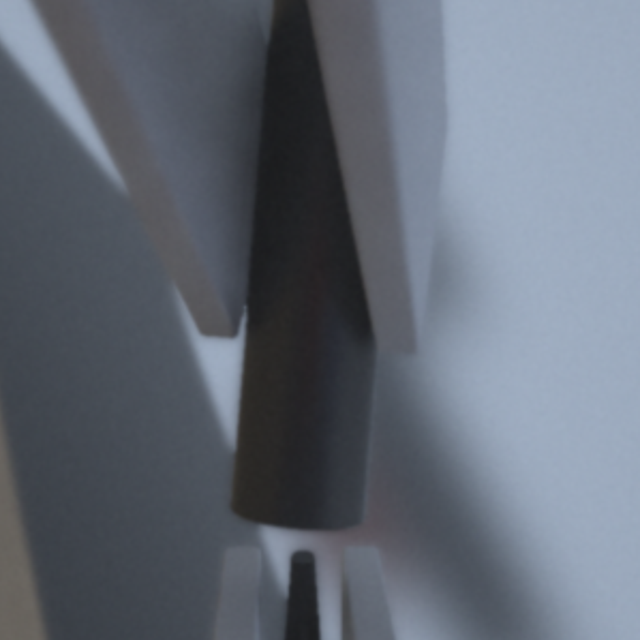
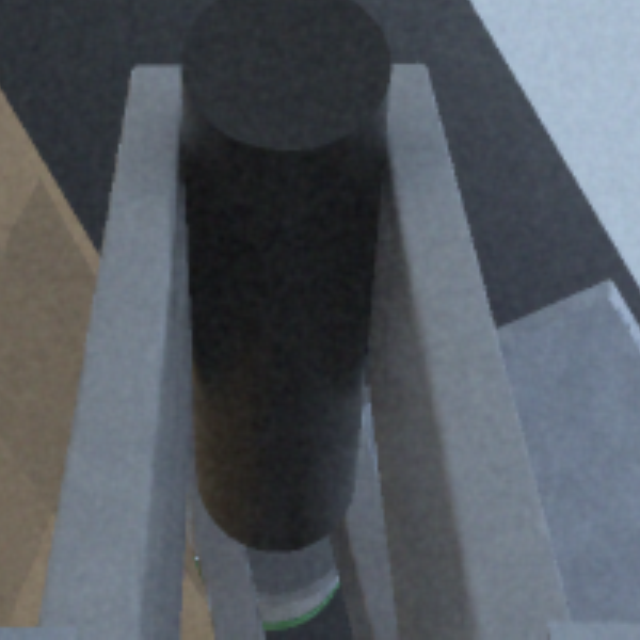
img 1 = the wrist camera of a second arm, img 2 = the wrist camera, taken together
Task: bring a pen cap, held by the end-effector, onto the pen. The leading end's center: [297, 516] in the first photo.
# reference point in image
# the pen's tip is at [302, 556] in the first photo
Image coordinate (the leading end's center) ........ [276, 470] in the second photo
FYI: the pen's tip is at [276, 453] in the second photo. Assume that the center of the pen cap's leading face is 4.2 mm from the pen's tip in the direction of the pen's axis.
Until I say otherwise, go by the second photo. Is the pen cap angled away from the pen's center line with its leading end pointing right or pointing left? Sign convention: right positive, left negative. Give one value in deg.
0
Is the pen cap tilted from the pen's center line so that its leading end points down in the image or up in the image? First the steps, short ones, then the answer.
Leading end at [276, 470]
30 mm back along its center line: [283, 180]
If it were straight, that would be at [281, 388]
The difference has a component of 216.2 px up in the image
At about 21.72 px/mm, that's 216.2 / 21.72 = 10.0 mm
Its rear end leans asin(10.0 / 30) = 19° that way, so its leading end points down in the image
So: Down
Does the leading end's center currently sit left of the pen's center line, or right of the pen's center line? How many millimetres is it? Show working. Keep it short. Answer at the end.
Leading end at [276, 470], pen at [276, 453]
Gap along the axis ≈ 4.2 mm
Pushed straight on, it lands at [275, 479]
Its miss has a component of 1.2 px left
Scale that way ≈ 15.63 px/mm
Offset = 1.2 / 15.63 = 0.1 mm
So: Left, 0.1 mm
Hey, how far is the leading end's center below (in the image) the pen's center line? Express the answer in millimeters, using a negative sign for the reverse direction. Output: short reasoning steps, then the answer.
Leading end at [276, 470], pen at [276, 453]
Gap along the axis ≈ 4.2 mm
Pushed straight on, it lands at [275, 479]
Its miss has a component of 25.8 px down in the image
Scale that way ≈ 17.36 px/mm
Offset = 25.8 / 17.36 = 1.5 mm
So: 1.5
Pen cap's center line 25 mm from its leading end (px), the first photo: [326, 170]
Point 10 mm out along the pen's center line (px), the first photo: [303, 434]
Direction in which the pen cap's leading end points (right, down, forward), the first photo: [-0.08, 1.00, 0.00]
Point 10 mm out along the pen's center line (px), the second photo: [278, 430]
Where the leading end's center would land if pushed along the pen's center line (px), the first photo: [297, 566]
